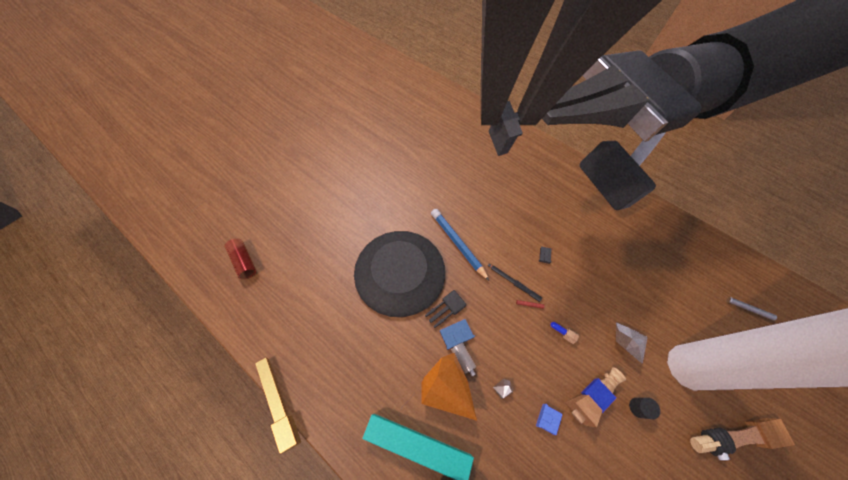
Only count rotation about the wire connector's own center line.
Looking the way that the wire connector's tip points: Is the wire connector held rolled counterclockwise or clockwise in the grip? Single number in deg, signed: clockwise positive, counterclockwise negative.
-18
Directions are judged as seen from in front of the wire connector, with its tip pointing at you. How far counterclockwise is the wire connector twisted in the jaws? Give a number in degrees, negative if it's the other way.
-18
